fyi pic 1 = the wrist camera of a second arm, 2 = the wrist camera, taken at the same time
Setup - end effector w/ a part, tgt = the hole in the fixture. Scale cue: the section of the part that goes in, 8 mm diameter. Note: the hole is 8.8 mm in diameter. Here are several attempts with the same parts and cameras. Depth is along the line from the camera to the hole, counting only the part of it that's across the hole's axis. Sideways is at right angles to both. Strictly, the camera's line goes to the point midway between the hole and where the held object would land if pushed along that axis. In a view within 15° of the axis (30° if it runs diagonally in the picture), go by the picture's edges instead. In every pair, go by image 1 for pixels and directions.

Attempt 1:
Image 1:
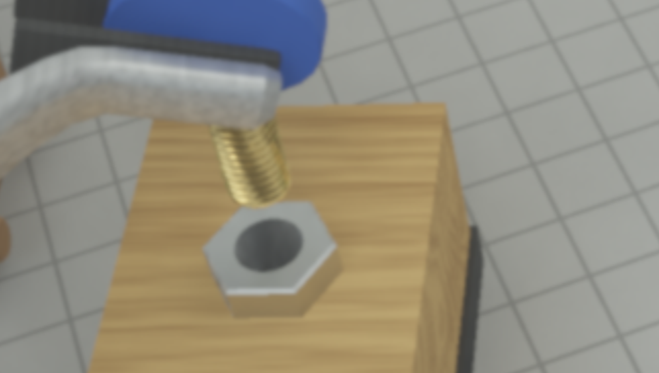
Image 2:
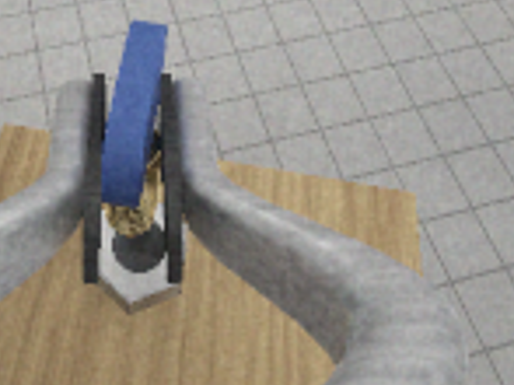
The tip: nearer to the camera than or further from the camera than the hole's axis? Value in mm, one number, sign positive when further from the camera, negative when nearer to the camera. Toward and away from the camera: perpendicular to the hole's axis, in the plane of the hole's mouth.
1.2

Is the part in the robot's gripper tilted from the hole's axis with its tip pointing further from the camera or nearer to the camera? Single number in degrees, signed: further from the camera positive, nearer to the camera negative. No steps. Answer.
2
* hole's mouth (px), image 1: [268, 244]
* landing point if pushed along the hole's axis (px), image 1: [275, 235]

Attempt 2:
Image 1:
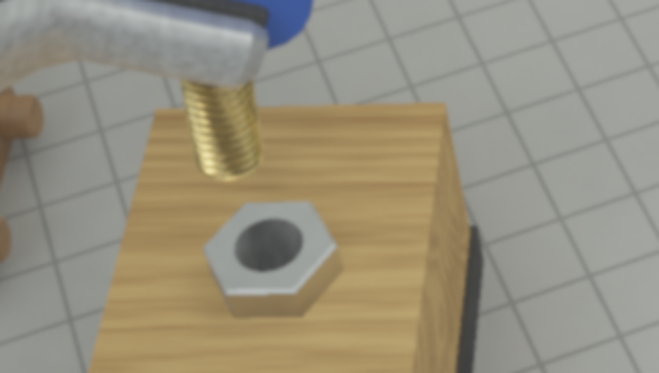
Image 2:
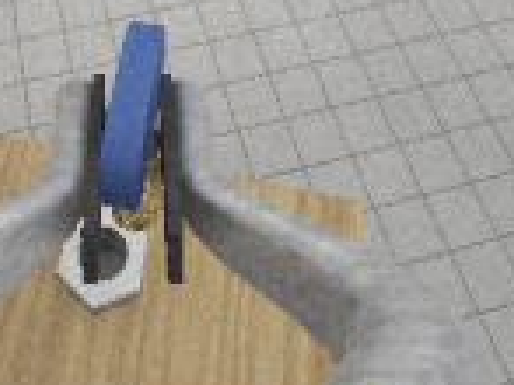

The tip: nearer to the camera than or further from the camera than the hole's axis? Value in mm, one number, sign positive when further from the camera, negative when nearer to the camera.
-5.4
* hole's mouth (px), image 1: [268, 244]
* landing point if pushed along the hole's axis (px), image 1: [269, 278]

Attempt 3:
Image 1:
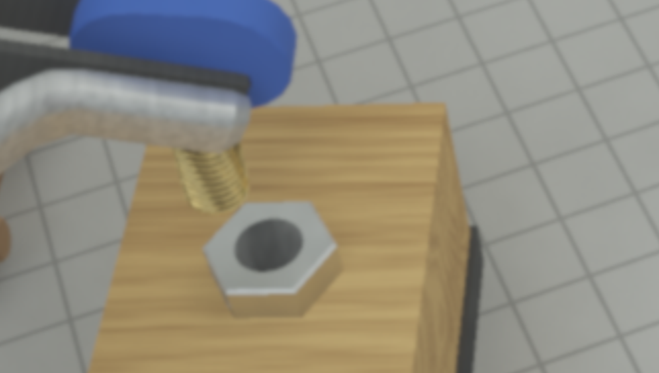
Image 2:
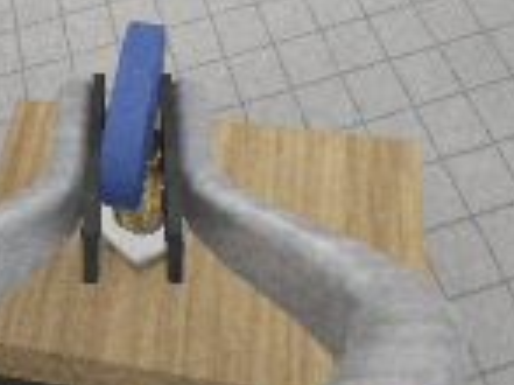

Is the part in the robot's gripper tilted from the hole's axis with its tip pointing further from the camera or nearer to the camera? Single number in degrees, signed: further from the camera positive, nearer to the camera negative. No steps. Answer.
8
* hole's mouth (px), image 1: [268, 244]
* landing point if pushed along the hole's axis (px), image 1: [237, 249]

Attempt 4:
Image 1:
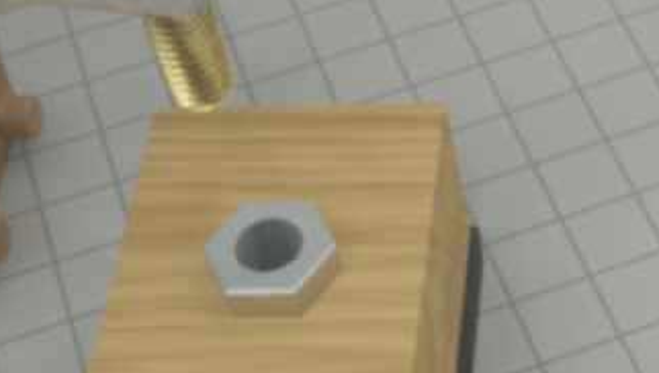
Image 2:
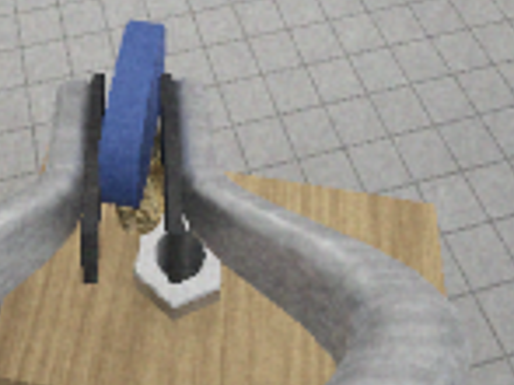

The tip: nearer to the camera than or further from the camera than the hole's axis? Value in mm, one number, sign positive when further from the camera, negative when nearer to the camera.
7.3

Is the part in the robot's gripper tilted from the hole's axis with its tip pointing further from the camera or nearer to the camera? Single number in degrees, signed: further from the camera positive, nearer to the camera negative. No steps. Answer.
0
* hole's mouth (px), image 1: [268, 244]
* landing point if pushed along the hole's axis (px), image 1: [242, 208]

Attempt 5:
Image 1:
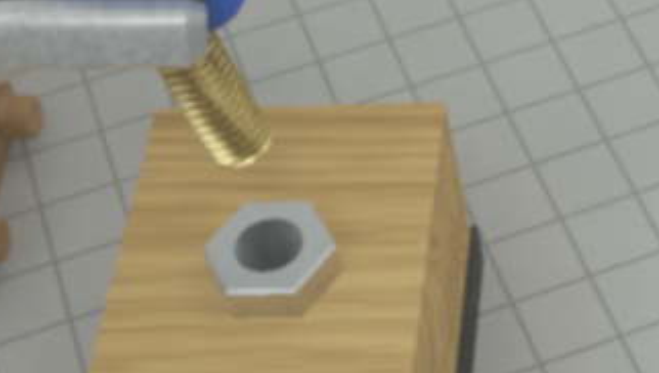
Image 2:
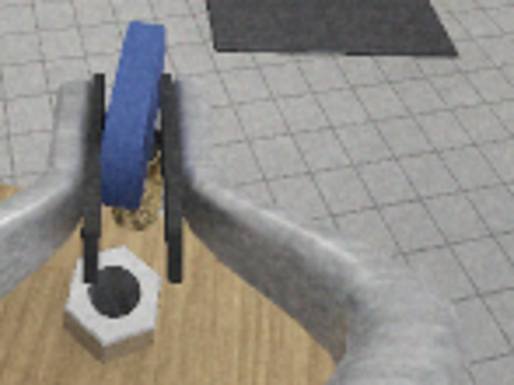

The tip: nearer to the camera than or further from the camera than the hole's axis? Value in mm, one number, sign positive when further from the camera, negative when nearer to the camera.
-2.0

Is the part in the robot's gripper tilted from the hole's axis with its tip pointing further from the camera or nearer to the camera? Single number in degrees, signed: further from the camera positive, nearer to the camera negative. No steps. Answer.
-7
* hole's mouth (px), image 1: [268, 244]
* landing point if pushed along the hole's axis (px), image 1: [276, 254]

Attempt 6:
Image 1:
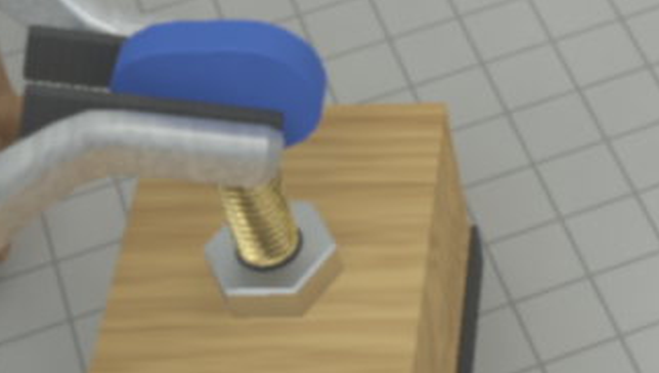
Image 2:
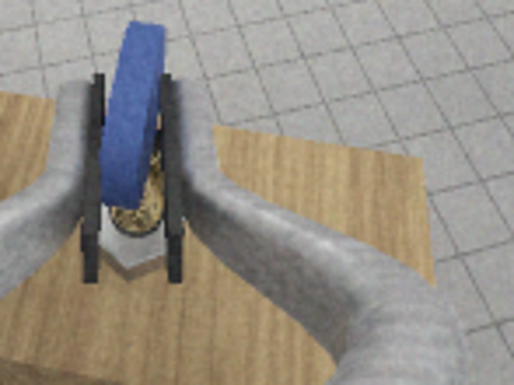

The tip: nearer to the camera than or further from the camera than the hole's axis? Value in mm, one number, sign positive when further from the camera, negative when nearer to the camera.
-0.1

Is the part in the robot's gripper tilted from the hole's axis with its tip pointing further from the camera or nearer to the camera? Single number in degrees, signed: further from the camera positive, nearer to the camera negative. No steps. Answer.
0
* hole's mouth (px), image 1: [268, 244]
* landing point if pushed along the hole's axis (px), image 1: [268, 245]
